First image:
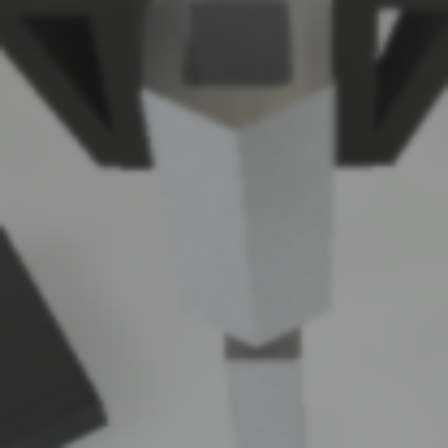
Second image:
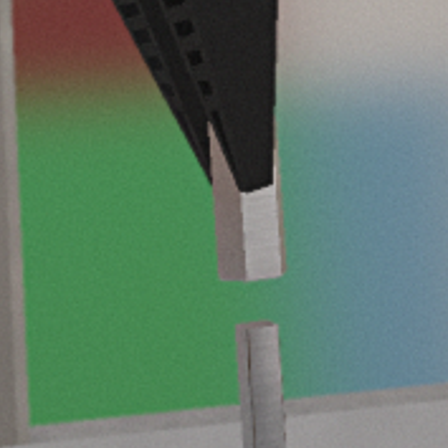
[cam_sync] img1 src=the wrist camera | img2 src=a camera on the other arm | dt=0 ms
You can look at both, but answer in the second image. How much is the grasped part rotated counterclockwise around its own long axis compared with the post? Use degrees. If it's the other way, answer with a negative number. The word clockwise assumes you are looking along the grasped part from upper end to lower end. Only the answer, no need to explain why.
0.0
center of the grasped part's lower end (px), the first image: [257, 273]
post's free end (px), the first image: [262, 325]
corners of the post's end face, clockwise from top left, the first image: [224, 292], [300, 292], [300, 359], [222, 360]
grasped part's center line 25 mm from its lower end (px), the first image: [240, 78]
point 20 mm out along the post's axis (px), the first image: [250, 195]
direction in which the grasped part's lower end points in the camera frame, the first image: [0.03, 0.47, 0.88]
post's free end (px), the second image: [256, 324]
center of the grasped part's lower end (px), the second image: [253, 275]
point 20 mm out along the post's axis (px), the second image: [249, 212]
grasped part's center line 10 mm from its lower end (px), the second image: [249, 220]
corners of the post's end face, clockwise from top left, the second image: [234, 324], [266, 319], [278, 324], [246, 329]
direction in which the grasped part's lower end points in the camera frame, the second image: [0.07, 0.99, -0.13]
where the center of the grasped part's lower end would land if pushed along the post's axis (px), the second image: [256, 324]
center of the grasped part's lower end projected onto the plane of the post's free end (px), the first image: [261, 325]
